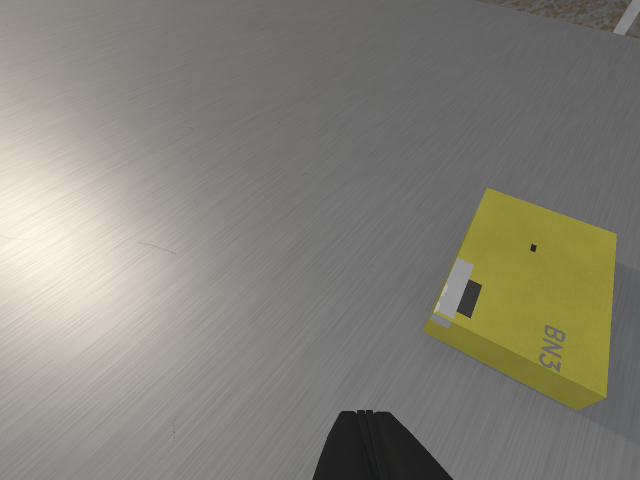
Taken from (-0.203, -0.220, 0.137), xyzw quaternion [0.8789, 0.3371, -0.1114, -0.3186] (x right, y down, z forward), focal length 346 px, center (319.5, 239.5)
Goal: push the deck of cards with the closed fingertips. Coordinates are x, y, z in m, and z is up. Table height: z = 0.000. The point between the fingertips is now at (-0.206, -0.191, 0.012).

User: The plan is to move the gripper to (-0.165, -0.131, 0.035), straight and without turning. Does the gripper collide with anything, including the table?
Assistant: No

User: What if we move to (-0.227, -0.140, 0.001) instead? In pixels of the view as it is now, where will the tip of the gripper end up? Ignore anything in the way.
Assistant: (393, 305)

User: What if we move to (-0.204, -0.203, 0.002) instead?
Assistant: (342, 471)
